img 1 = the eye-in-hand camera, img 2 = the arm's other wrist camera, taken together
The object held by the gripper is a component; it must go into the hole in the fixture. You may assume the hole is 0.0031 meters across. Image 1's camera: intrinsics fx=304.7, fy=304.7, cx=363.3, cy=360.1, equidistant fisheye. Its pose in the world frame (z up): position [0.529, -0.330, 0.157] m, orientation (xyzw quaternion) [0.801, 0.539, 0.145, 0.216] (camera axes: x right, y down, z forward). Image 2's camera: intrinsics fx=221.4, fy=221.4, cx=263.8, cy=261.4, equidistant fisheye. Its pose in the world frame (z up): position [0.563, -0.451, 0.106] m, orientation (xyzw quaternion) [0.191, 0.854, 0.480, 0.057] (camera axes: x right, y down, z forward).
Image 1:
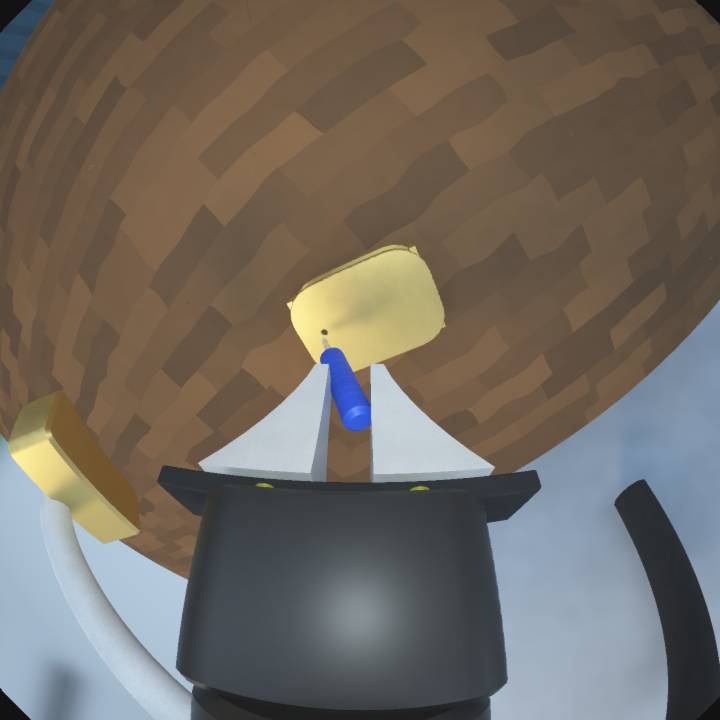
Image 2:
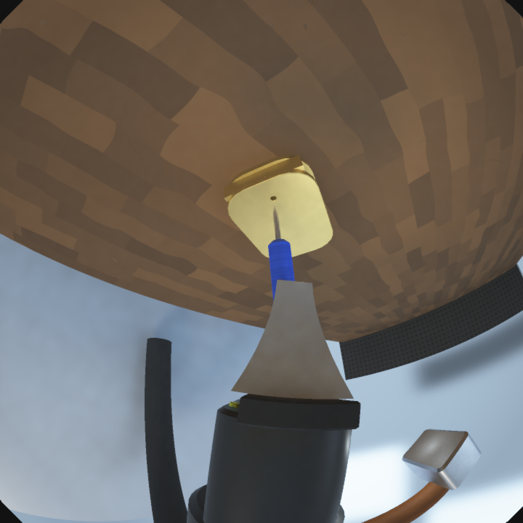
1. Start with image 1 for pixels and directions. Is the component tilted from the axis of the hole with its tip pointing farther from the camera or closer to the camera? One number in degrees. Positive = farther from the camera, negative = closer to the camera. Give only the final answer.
5

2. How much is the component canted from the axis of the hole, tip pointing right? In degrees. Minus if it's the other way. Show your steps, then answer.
Tip at (323, 337)
50 mm back along its center line: (348, 396)
If it were straight, that would be at (306, 400)
The difference has a component of 39.7 px right
At about 2.84 px/mm, that's 39.7 / 2.84 = 14.0 mm
Its rear end leans asin(14.0 / 50) = 16° that way, so its tip points left
Answer: -16

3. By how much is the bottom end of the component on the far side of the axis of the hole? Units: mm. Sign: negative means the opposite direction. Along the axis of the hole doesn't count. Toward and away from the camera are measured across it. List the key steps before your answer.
Image 1: tip at (323, 337), hole at (324, 332)
Image 2: tip at (274, 205), hole at (273, 198)
Let g be the gap along the axis, d the offset away from image 1's camera, and s the offset to the right in image 1
s ≈ 0.0 mm
In image 1 it looks 2.5 mm out along the axis: 0.44 g + 0.9 d = 2.5
In image 2 it looks 3.6 mm out along the axis: 0.67 g - 0.32 d + 0.67 s = 3.6
Solving: g = 5.4 mm, d = 0.1 mm
Answer: 0.1
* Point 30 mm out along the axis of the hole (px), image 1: (316, 363)
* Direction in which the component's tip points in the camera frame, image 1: [-0.29, -0.48, 0.83]
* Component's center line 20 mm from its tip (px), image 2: (278, 241)
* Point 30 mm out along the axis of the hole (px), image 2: (280, 243)
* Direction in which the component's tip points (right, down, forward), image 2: [-0.09, -0.96, 0.26]
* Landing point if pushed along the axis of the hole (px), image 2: (273, 198)
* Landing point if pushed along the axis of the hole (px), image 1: (324, 333)
